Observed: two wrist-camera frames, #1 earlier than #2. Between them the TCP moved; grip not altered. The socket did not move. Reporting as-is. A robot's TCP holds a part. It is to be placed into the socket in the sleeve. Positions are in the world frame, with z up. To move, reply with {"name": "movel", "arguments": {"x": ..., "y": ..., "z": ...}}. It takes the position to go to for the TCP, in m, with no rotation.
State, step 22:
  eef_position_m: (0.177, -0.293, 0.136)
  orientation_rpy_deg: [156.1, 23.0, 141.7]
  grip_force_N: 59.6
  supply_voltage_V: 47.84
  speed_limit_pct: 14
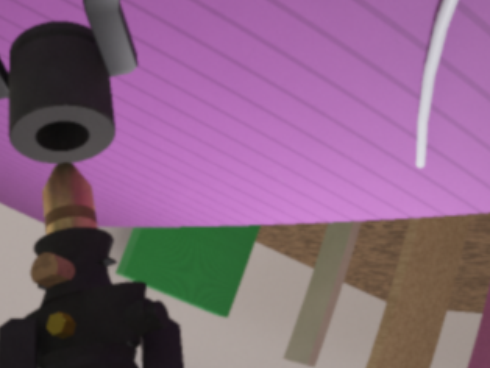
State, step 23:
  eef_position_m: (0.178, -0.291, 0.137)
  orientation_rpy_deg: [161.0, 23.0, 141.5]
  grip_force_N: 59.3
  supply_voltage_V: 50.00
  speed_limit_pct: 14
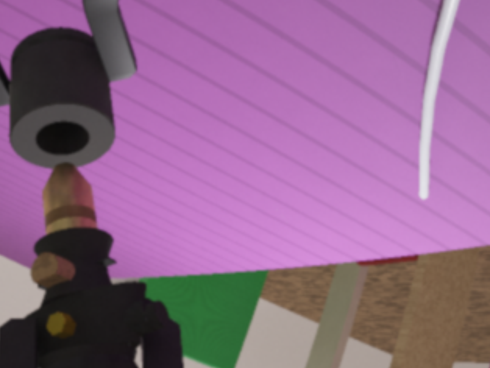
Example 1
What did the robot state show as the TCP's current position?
(0.178, -0.291, 0.137)
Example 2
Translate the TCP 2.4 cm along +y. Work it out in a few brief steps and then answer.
Now at (0.178, -0.291, 0.137)
Move by (0.000, 0.024, 0.000)
x: 0.178 + 0.000 = 0.178
y: -0.291 + 0.024 = -0.267
z: 0.137 + 0.000 = 0.137
Final answer: {"name": "movel", "arguments": {"x": 0.178, "y": -0.267, "z": 0.137}}
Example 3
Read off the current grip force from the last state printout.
59.3 N
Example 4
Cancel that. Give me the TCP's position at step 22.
(0.177, -0.293, 0.136)
